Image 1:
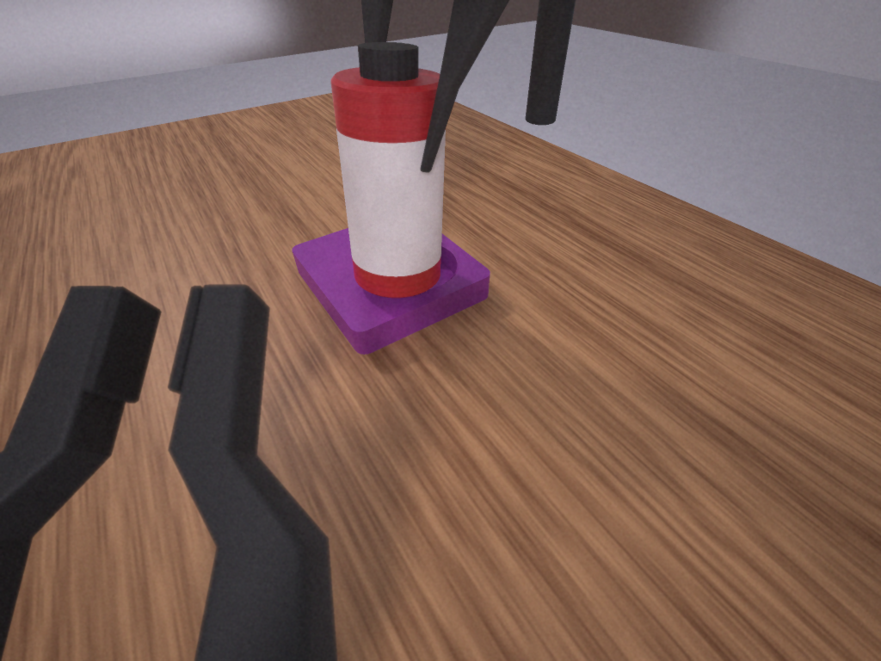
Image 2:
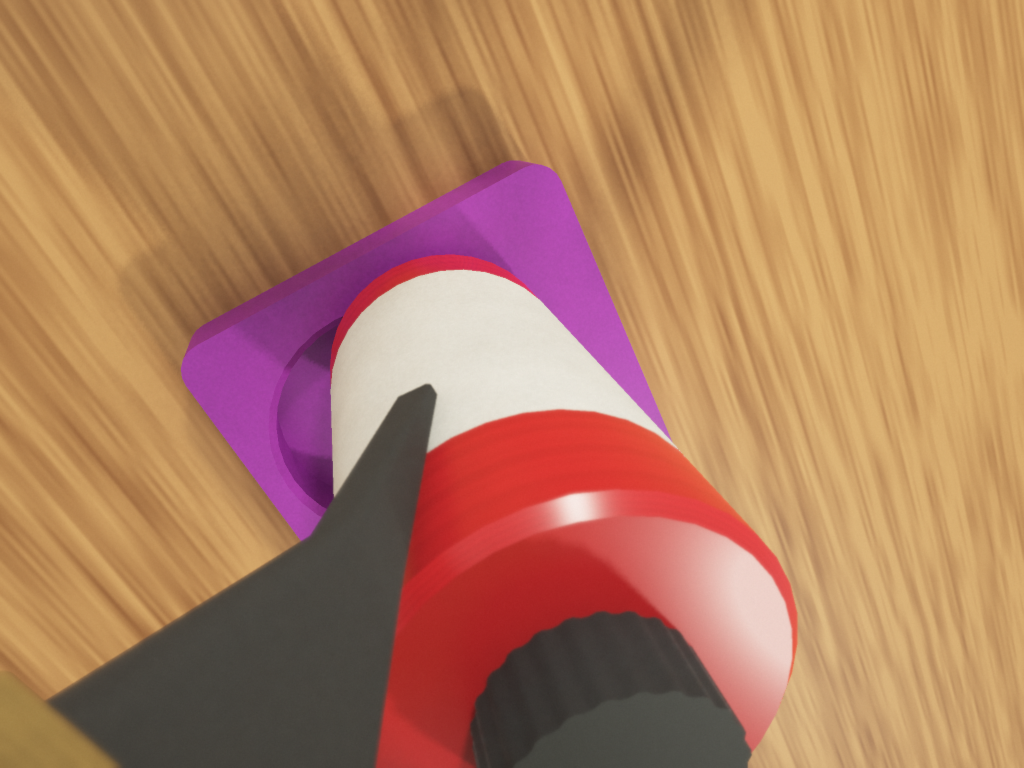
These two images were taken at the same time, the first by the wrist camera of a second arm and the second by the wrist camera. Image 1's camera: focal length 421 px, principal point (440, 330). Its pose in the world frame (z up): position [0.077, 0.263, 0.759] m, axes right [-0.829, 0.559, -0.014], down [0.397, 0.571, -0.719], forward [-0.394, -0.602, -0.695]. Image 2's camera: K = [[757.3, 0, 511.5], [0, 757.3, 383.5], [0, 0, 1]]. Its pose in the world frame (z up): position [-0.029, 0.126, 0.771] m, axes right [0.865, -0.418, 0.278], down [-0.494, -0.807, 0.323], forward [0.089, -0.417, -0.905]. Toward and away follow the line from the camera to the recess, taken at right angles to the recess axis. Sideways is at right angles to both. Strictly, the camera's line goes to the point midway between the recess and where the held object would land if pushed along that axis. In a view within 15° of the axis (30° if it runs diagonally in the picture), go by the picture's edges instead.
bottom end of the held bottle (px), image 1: (397, 274)
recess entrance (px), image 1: (413, 262)
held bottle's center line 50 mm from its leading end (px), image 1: (394, 202)
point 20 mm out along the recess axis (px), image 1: (412, 237)
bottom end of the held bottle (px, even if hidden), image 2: (445, 363)
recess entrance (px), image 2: (398, 424)
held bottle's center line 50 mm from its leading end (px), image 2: (483, 454)
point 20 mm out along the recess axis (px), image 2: (410, 455)
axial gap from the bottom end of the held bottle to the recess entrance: 3.1 mm
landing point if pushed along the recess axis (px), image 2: (442, 359)
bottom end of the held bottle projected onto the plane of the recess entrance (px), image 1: (398, 278)
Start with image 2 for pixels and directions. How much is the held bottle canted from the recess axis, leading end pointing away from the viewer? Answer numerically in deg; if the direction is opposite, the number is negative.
-2
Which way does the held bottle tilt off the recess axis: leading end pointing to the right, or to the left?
right
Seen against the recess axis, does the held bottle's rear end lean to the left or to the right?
left
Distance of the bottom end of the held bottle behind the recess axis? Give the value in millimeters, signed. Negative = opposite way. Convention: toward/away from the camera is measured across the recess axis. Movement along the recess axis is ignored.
-10.6
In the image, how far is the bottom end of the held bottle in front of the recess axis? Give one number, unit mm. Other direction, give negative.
10.6
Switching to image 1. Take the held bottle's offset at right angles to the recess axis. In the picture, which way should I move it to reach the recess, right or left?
right
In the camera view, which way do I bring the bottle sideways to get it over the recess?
To the right
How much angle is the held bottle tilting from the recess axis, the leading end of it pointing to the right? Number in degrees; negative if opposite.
-3
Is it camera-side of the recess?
Yes.
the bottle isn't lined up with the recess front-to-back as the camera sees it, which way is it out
forward, toward the camera
